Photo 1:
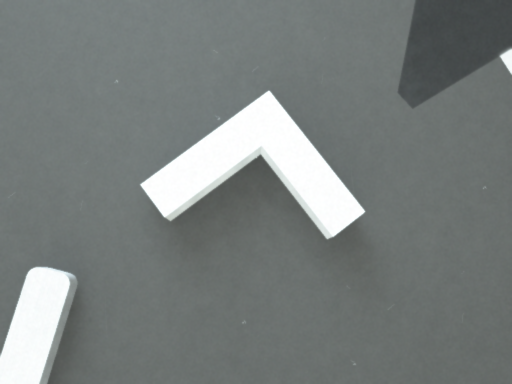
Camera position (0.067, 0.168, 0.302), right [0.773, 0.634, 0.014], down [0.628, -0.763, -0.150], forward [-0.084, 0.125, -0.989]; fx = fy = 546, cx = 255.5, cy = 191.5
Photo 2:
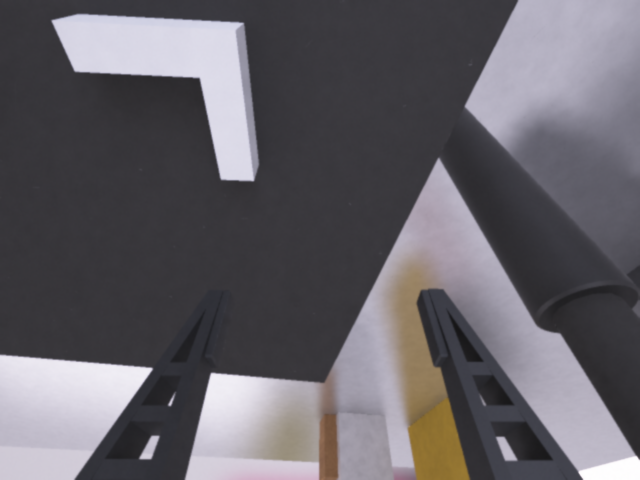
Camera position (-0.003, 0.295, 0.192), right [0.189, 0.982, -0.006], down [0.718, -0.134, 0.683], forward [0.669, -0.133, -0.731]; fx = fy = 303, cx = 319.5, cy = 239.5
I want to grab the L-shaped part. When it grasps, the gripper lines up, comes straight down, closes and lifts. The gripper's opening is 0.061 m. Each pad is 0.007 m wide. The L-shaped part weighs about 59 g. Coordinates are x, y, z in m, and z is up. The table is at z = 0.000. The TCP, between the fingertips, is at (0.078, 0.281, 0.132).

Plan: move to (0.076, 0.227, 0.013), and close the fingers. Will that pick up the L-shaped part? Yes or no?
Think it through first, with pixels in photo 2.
Open fingertips: (191, 152) and (287, 150)
Their height above the table: 0.013 m
Way in: clear.
The fingers overlap it by 0.008 m from their tips.
Width at the pads: 0.021 m
Once gripped, the pads press on it head-on.
Weight: about 59 g
Center of mass: (194, 84), 0.042 m horizontally from the middle of where it's gripped
The pads can hold that.
Answer: Yes

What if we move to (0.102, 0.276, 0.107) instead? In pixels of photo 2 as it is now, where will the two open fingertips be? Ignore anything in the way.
(254, 285) and (390, 285)

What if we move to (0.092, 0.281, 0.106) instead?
(258, 267) and (403, 266)

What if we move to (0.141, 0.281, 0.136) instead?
(283, 386) and (416, 386)

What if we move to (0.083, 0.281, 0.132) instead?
(239, 306) and (417, 305)

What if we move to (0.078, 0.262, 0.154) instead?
(153, 367) and (366, 366)

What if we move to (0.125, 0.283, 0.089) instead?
(286, 283) and (400, 282)

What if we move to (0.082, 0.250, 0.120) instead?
(168, 287) and (326, 286)

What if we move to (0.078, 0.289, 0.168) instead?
(230, 419) and (487, 419)
